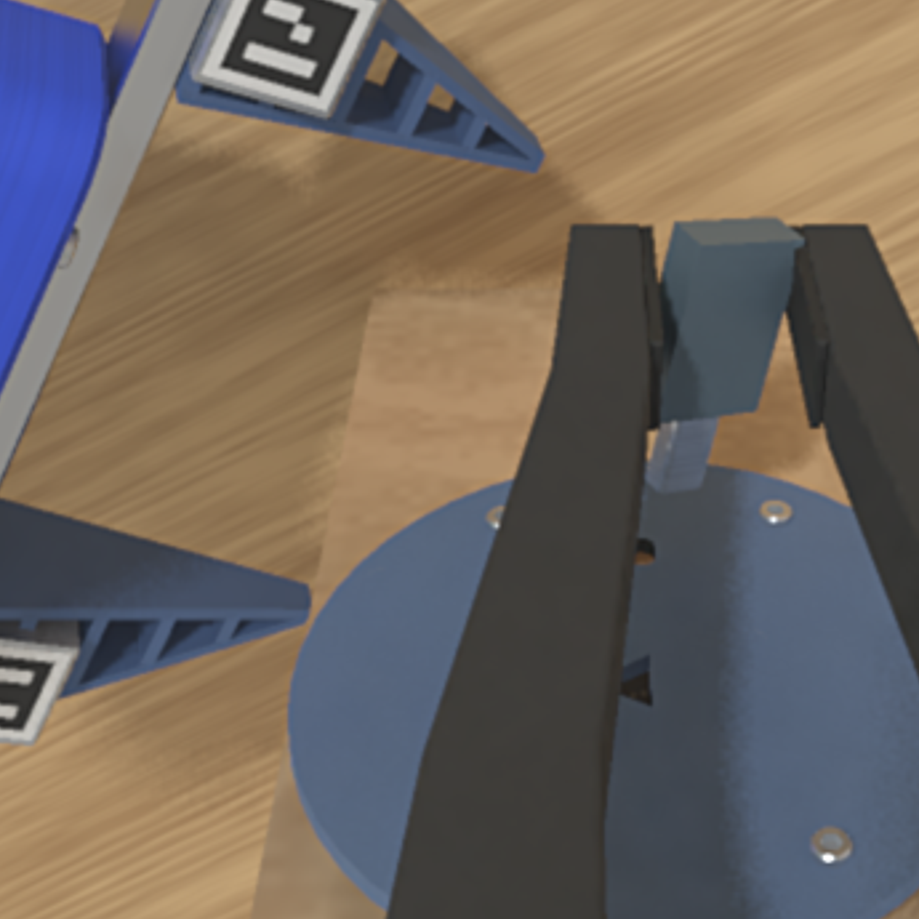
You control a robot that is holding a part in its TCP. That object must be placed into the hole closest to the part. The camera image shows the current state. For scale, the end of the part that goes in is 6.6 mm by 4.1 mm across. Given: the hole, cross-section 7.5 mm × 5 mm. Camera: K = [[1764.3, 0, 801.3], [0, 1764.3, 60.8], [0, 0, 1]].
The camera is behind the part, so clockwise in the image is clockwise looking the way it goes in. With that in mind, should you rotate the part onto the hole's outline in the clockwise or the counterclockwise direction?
Rotate it in the clockwise direction.
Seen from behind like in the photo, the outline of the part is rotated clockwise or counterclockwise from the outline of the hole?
counterclockwise
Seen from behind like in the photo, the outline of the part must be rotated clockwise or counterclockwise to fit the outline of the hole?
clockwise
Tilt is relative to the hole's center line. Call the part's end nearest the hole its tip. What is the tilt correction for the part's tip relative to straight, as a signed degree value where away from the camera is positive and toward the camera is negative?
+5°
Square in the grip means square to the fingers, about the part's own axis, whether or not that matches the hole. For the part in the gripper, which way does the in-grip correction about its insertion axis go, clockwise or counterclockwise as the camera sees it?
clockwise
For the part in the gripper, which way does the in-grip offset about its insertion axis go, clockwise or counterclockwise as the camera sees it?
counterclockwise
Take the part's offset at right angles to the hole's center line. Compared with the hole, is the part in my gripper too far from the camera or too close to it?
It's too far from the camera.
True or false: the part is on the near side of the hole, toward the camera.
False
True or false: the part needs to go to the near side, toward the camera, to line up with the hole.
True
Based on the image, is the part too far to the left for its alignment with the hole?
No
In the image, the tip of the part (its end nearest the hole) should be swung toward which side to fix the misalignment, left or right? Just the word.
right
